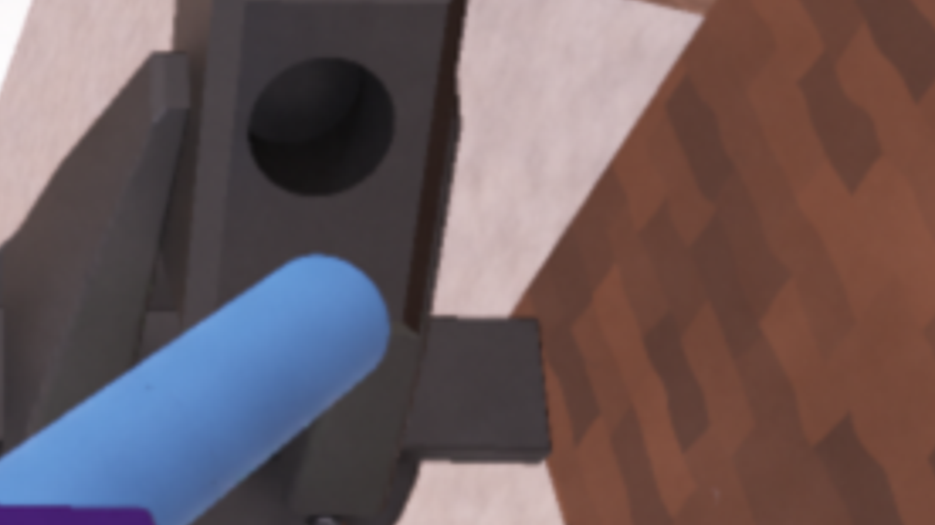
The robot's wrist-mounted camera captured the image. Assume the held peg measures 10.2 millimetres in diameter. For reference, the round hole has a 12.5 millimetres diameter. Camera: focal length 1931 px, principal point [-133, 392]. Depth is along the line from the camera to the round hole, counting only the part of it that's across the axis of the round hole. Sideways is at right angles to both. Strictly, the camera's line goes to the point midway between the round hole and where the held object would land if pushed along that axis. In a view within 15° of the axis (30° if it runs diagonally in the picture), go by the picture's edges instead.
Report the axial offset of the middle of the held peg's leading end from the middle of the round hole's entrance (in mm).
24.8
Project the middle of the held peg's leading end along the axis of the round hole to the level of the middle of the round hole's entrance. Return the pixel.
[272, 205]
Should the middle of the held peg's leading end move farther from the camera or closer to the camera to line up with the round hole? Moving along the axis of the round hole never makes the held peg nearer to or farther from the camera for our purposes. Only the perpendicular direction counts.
Closer
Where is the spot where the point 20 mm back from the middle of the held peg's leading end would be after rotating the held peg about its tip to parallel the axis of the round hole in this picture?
[379, 443]
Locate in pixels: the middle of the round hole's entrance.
[321, 128]
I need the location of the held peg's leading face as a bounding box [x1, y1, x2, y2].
[261, 256, 389, 384]
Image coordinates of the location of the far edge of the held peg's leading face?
[344, 383]
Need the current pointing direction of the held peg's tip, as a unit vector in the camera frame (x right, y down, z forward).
[0.58, -0.34, 0.74]
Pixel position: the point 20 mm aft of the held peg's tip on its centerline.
[203, 412]
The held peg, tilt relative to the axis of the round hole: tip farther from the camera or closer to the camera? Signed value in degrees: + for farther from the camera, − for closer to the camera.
20
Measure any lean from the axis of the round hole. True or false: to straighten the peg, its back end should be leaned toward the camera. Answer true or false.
false
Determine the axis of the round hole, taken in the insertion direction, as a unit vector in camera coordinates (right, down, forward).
[0.03, -0.44, 0.90]
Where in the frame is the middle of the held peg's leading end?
[324, 321]
